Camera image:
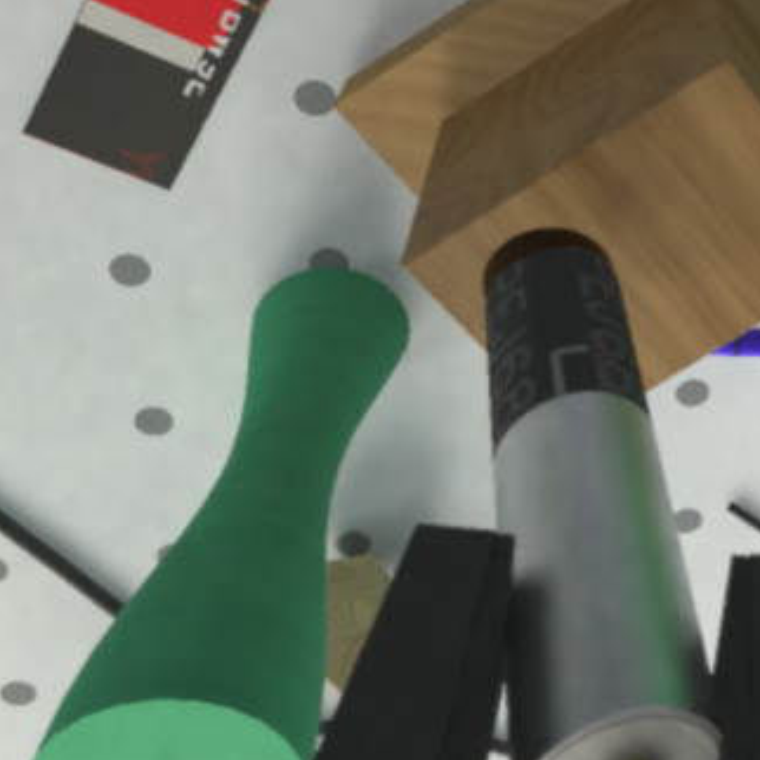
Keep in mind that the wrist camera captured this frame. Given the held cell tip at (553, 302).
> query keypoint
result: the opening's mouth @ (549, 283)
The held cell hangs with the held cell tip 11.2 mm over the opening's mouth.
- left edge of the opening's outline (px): (482, 281)
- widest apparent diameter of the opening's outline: 133 px
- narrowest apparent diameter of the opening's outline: 109 px
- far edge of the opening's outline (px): (545, 336)
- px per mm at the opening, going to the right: 6.1
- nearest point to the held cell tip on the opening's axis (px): (545, 329)
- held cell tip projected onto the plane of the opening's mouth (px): (557, 258)
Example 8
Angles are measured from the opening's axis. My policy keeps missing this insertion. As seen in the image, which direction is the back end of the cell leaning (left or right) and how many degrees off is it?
Right, 8 degrees
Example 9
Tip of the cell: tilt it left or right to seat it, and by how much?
Right by 8°
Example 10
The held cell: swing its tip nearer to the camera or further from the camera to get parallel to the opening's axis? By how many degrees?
0°
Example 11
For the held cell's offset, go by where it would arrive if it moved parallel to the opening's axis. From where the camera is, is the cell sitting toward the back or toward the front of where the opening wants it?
front
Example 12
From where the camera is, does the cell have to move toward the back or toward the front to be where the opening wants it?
back
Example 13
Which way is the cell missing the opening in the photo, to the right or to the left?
It's missing it to the right.
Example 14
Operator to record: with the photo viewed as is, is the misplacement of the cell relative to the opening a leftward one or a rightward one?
Rightward
